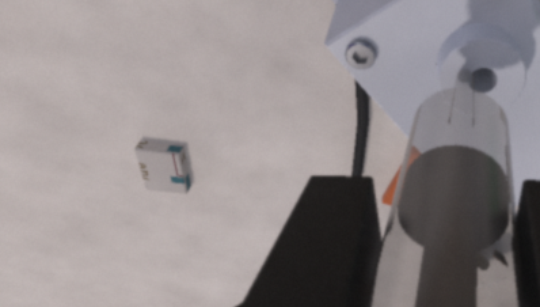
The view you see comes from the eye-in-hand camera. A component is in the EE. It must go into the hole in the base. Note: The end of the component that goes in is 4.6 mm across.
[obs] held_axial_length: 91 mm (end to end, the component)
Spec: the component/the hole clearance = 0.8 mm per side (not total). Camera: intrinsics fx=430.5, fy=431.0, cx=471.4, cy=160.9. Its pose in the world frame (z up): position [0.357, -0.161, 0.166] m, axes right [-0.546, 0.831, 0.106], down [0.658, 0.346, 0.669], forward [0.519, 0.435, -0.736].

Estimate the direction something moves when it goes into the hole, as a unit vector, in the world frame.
[0.00, 0.00, -1.00]

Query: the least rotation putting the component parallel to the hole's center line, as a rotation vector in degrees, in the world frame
[-9, 1, 0]

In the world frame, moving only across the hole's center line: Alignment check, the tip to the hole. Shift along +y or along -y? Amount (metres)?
+y, 0.004 m

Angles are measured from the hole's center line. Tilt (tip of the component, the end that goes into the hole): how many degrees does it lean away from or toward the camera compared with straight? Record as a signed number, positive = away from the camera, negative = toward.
7°

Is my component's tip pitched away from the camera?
Yes.

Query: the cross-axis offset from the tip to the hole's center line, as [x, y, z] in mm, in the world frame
[-1.0, 3.9, 0.0]

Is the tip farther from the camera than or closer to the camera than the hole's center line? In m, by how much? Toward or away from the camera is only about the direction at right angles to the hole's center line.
closer, 0.002 m

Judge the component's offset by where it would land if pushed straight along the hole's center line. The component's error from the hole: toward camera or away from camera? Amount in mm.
Toward camera, 2 mm.

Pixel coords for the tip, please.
[465, 77]

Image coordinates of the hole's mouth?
[483, 80]

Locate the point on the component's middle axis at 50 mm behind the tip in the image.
[449, 265]

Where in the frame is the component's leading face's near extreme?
[463, 69]

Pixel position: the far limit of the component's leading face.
[466, 85]

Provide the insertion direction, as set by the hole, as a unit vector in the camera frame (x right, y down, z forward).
[-0.11, -0.67, 0.74]

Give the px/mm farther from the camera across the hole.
4.0

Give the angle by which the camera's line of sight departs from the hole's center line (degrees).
33 degrees

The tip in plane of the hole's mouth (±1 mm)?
yes

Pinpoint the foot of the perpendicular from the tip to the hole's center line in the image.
[483, 81]

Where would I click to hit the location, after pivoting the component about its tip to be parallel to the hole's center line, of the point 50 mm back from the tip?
[503, 287]

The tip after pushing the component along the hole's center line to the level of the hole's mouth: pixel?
[465, 76]

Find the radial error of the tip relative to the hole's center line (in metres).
0.004 m
